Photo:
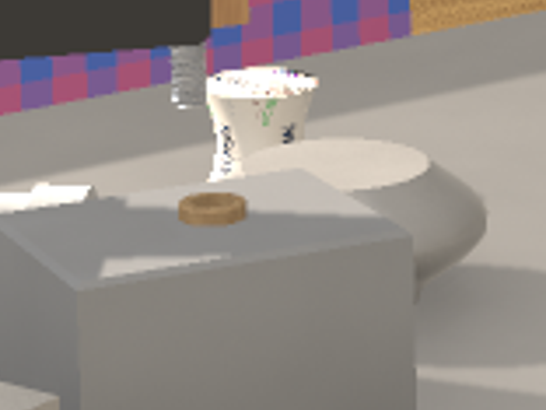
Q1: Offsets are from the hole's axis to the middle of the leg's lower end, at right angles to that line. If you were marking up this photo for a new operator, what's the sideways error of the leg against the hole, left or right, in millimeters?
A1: Left, 4.3 mm
